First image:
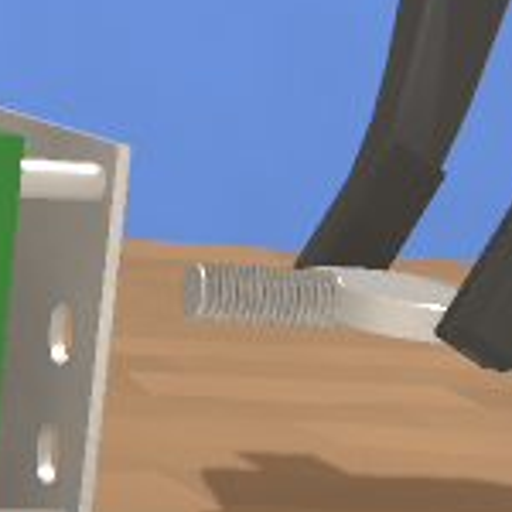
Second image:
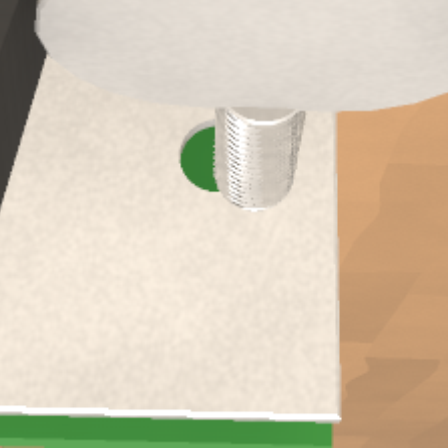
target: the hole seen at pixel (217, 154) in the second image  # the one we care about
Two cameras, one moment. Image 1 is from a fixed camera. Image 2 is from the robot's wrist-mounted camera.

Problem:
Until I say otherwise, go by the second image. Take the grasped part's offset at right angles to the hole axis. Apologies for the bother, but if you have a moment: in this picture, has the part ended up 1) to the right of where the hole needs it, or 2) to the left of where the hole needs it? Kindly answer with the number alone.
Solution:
1
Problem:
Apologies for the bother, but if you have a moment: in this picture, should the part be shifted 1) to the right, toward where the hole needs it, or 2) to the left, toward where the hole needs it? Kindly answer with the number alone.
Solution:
2
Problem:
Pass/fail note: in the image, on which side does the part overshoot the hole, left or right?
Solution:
Right
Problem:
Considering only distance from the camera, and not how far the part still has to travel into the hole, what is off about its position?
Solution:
It is too close to the camera
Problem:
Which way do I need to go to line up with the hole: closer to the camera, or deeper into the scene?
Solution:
Deeper into the scene.
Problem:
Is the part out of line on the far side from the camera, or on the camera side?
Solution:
On the camera side, 7.4 mm.
